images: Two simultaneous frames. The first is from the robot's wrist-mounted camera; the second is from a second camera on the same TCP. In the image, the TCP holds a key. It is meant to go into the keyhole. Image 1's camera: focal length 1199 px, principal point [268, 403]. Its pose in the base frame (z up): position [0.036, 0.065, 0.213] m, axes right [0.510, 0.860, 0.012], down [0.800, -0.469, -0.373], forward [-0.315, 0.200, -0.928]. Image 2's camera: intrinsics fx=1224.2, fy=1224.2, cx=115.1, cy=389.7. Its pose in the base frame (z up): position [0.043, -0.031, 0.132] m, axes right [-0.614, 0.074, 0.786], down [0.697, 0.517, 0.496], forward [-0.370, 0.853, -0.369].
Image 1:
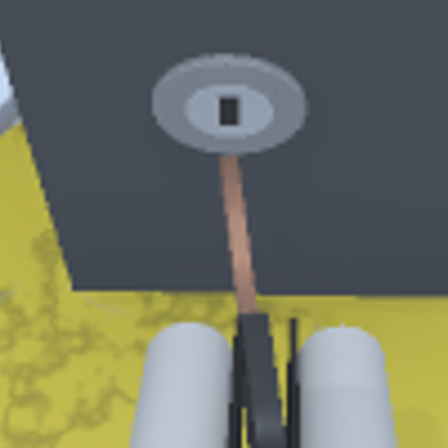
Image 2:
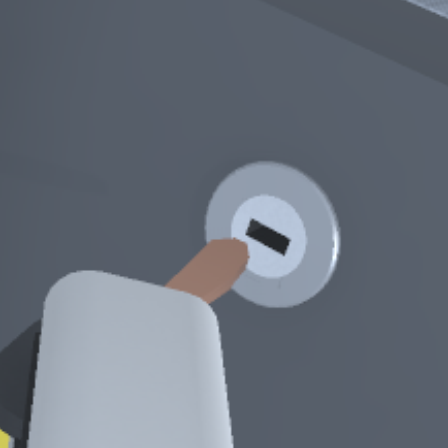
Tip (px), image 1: [227, 160]
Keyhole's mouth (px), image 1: [229, 111]
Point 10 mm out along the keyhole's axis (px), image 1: [226, 172]
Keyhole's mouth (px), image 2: [267, 236]
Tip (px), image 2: [238, 247]
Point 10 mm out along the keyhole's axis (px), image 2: [235, 252]
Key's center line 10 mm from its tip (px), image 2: [209, 277]
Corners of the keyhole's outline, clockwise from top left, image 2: [251, 217], [291, 239], [284, 256], [245, 234]
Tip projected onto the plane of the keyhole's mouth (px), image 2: [263, 235]
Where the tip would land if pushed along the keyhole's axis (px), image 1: [229, 114]
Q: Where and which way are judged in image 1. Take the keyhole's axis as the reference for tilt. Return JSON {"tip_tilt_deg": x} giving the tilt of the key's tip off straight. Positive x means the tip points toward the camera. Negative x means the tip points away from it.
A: {"tip_tilt_deg": -9}
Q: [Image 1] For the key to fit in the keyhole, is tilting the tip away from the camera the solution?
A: No
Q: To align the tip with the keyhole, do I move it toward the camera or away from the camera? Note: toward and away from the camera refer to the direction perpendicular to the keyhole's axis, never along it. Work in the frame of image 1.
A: Toward
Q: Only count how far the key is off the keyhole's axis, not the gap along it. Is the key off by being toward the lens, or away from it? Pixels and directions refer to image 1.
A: Away from the lens, 0.7 mm.
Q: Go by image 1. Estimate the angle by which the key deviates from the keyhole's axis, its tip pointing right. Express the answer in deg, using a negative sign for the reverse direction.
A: -7
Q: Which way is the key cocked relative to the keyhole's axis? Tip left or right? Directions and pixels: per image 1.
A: Left
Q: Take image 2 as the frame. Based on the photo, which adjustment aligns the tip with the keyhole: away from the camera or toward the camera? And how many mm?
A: Toward, 0.5 mm
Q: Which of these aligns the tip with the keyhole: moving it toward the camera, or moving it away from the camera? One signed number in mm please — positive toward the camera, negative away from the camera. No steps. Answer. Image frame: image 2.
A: 0.5
